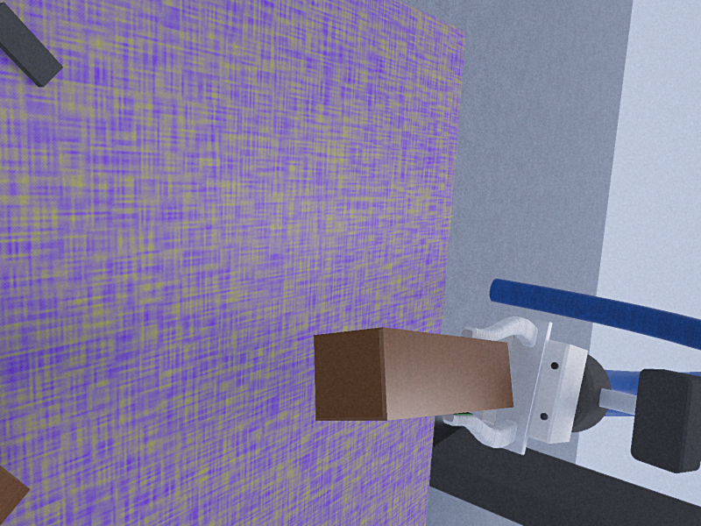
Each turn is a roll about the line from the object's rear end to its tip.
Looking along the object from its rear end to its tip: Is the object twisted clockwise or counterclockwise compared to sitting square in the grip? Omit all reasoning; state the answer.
Clockwise

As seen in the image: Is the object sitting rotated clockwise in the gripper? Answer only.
No

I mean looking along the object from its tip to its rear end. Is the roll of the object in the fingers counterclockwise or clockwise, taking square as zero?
Counterclockwise

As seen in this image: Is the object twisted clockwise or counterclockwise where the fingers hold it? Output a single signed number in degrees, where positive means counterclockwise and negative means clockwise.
17
